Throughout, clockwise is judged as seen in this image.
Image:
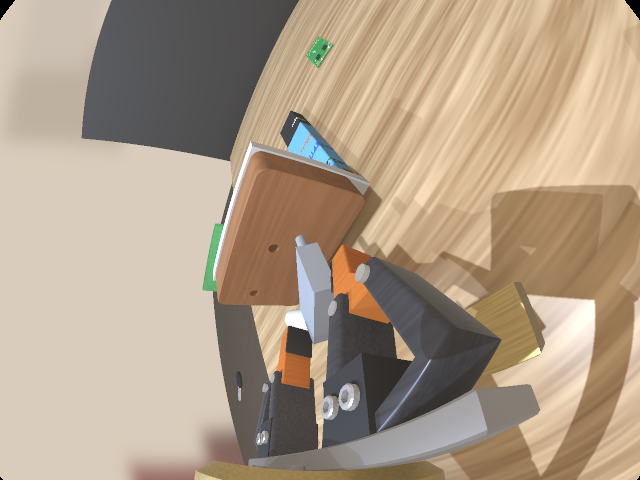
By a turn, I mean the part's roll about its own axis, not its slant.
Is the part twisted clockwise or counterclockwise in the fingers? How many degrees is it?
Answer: 26° counterclockwise

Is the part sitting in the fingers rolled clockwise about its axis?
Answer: No
